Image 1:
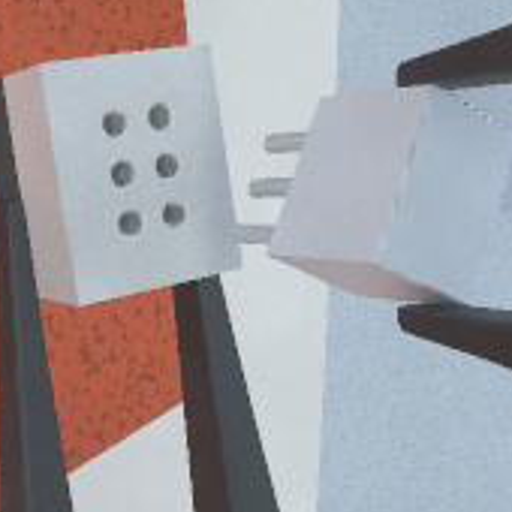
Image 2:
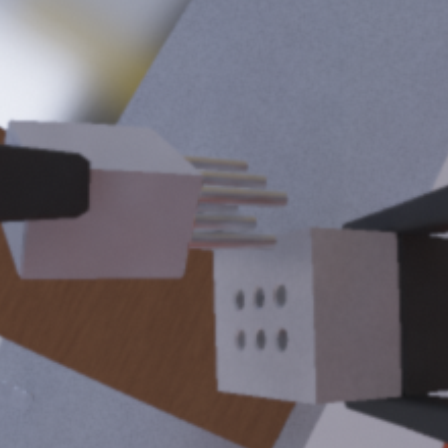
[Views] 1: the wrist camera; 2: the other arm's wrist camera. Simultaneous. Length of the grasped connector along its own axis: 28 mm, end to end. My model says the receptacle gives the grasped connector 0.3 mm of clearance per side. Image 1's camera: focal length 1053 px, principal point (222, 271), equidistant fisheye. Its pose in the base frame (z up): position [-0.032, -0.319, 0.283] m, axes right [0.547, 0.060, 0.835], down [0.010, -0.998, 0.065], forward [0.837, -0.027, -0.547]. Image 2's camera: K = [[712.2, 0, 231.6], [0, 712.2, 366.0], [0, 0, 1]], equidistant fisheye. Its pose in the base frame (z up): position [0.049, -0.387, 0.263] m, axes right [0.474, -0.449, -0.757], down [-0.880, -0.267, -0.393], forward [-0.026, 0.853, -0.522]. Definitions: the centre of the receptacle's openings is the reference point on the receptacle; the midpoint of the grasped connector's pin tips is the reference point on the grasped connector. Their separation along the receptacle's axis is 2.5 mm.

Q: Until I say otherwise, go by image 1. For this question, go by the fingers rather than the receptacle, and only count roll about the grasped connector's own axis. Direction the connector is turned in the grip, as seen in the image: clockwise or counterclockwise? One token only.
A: clockwise

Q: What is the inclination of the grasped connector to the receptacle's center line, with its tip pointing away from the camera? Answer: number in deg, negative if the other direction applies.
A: 0.0

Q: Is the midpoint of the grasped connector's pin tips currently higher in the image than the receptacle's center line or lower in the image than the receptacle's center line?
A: Lower

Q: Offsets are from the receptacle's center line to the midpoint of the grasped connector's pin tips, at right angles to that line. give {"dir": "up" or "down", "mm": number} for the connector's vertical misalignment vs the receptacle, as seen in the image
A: {"dir": "down", "mm": 3.4}

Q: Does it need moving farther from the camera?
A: No.

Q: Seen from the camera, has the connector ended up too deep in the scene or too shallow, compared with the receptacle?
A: Too deep

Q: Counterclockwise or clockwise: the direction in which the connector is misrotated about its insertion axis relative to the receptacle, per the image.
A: clockwise

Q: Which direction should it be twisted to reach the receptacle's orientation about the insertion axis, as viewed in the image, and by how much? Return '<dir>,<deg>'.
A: counterclockwise,32.2
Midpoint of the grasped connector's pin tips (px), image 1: (274, 197)
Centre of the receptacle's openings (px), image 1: (146, 170)
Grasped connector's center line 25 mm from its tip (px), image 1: (429, 196)
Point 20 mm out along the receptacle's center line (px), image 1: (247, 162)
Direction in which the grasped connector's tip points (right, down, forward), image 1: [-0.49, -0.05, 0.87]
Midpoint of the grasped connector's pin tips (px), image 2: (257, 203)
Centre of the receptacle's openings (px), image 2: (258, 318)
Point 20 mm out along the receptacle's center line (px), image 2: (100, 322)
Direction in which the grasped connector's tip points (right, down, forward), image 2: [0.89, -0.05, 0.45]
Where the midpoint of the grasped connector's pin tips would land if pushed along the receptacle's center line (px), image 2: (276, 204)
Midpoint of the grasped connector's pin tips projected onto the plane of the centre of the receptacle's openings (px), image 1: (262, 197)

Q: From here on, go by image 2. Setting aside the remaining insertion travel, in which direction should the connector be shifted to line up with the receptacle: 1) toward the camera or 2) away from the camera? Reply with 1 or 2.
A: 2

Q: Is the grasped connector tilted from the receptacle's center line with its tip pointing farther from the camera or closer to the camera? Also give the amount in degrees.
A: 0.0°

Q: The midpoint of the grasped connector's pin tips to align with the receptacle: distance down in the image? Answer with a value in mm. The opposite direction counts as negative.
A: 13.7

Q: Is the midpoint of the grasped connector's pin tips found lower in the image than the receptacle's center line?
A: No
